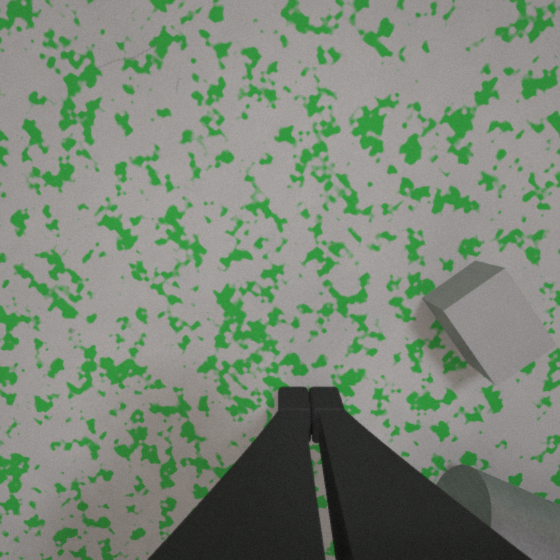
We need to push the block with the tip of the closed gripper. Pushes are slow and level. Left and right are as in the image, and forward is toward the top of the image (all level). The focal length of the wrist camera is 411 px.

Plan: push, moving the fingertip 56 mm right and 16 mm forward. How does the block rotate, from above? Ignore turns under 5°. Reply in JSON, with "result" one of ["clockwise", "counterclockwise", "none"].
{"result": "counterclockwise"}

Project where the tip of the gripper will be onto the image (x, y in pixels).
(481, 356)

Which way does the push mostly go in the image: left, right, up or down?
right

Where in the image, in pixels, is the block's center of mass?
(485, 320)

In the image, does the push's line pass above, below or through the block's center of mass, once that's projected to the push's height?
Below it
